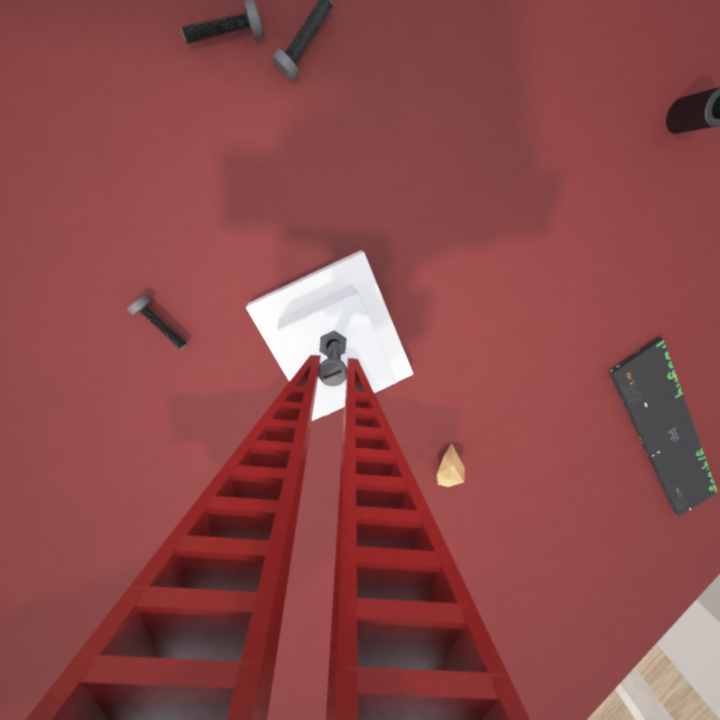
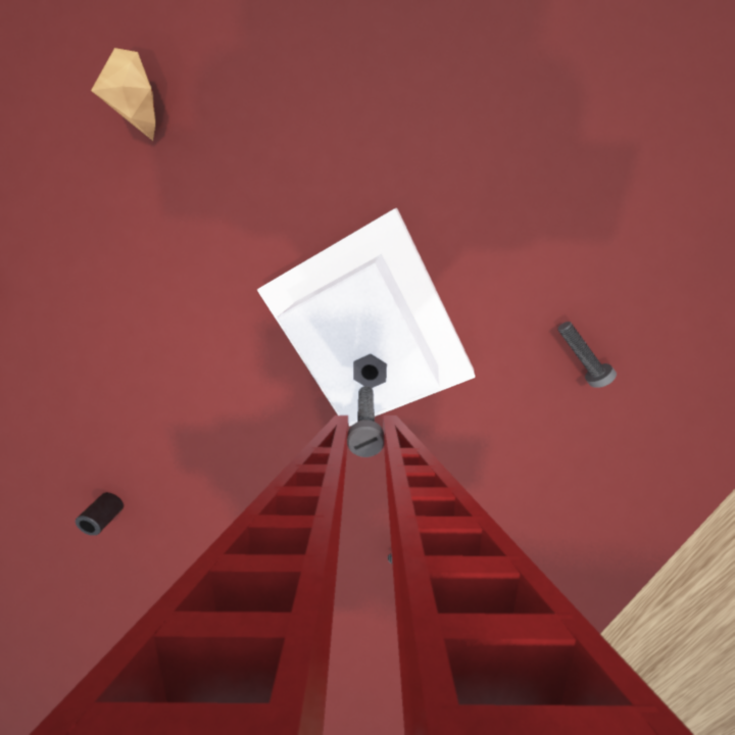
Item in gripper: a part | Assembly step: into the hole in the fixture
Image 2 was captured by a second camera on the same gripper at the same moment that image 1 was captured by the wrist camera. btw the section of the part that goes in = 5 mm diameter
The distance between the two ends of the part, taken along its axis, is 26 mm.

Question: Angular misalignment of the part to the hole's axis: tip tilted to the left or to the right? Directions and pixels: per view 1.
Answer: Right
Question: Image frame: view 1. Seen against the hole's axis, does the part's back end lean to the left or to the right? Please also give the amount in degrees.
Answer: Left, 8°
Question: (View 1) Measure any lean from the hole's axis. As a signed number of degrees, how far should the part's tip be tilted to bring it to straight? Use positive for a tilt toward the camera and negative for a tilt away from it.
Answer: +3°
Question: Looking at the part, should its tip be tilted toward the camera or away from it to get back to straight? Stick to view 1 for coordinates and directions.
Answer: toward
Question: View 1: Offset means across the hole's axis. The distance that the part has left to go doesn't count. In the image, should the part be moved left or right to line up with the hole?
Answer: Left
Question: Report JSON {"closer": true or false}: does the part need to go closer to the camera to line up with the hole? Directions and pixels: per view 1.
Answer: {"closer": false}
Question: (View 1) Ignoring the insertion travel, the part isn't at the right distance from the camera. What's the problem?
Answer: It's too close to the camera.
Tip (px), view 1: (335, 347)
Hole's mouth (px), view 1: (333, 345)
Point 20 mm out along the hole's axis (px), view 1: (338, 364)
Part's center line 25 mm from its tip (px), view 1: (332, 372)
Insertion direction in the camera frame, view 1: [-0.16, -0.39, 0.90]
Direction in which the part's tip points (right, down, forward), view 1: [-0.02, -0.39, 0.92]
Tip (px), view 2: (366, 392)
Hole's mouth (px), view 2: (369, 372)
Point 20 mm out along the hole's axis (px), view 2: (359, 403)
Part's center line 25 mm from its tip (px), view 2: (365, 439)
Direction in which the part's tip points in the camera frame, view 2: [0.00, -0.44, 0.90]
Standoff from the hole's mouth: 8.9 mm
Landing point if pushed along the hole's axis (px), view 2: (370, 379)
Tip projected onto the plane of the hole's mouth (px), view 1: (333, 339)
